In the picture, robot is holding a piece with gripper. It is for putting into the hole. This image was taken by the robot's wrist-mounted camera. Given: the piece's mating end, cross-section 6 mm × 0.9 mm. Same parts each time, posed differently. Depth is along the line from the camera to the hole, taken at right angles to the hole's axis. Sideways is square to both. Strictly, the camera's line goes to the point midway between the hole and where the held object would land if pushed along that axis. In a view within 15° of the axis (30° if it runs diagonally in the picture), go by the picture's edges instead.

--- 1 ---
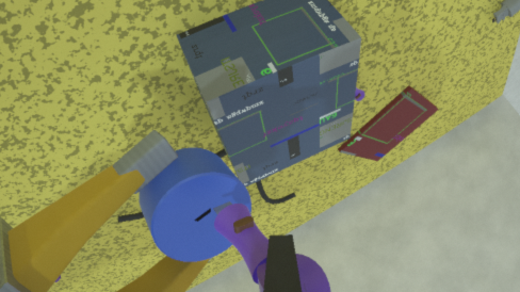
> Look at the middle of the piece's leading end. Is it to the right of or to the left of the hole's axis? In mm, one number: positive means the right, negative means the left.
6.5
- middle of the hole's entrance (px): (203, 215)
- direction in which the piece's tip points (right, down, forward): [-0.53, -0.46, 0.71]
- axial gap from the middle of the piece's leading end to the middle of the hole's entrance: 5.6 mm

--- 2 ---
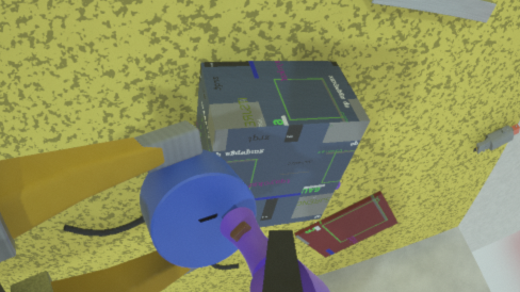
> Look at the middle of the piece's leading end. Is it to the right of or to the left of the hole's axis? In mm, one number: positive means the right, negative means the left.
6.5
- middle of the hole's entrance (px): (208, 218)
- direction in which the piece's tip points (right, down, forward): [-0.48, -0.40, 0.78]
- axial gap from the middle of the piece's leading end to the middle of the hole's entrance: 0.2 mm

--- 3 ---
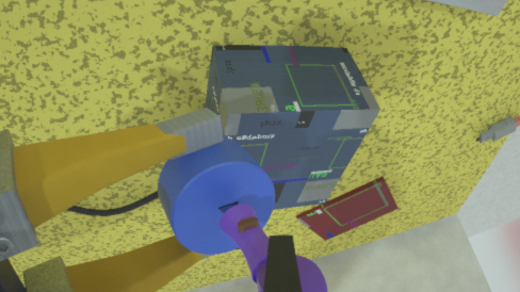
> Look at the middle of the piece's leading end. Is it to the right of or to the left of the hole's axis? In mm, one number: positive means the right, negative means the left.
0.0
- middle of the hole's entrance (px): (228, 206)
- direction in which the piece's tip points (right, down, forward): [-0.47, -0.46, 0.76]
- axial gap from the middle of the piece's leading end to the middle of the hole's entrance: 0.1 mm

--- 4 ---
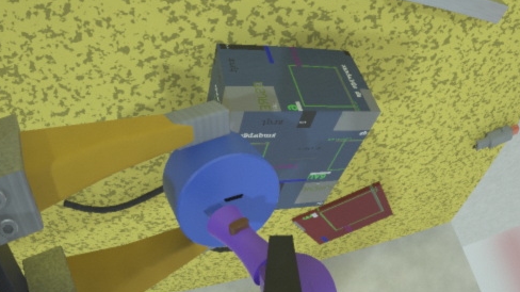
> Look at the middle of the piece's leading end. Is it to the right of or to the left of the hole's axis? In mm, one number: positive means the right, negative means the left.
-7.5
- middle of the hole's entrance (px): (233, 198)
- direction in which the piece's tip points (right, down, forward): [-0.62, -0.45, 0.64]
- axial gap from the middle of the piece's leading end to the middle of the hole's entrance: 2.2 mm

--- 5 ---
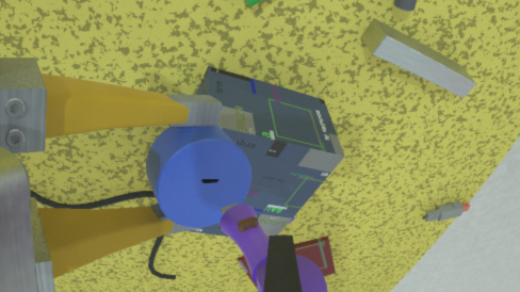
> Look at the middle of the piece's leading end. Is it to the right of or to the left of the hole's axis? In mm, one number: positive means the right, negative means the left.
0.1
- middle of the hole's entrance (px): (210, 181)
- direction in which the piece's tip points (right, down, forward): [-0.47, -0.46, 0.76]
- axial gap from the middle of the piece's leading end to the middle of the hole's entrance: 17.1 mm

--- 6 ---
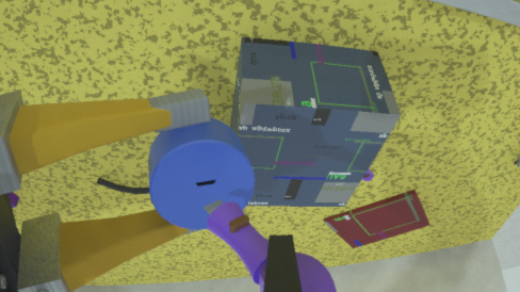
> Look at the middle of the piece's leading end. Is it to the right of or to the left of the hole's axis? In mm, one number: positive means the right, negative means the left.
0.0
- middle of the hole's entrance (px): (205, 183)
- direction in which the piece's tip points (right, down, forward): [-0.62, -0.48, 0.63]
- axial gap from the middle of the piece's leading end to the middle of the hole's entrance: 11.7 mm

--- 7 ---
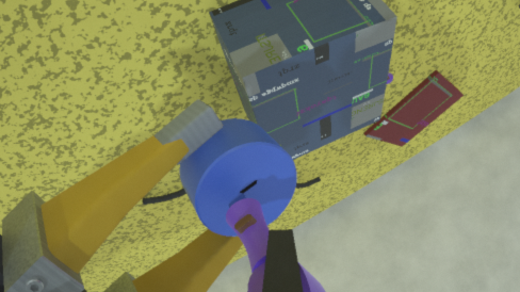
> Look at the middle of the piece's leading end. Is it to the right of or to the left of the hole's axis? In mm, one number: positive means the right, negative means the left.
-5.5
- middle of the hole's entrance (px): (248, 187)
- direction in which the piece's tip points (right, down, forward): [-0.39, -0.51, 0.77]
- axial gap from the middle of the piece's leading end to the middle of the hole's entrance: 1.2 mm

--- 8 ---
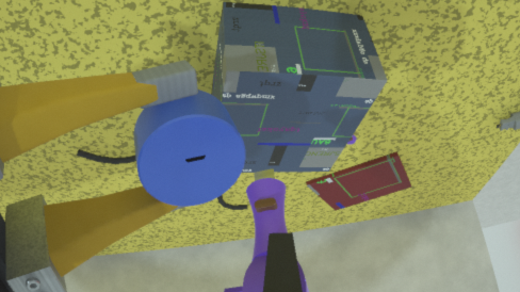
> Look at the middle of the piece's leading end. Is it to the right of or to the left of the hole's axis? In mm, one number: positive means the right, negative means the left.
17.7
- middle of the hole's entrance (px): (195, 158)
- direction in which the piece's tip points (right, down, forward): [-0.12, -0.74, 0.67]
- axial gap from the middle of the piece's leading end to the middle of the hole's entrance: 12.4 mm
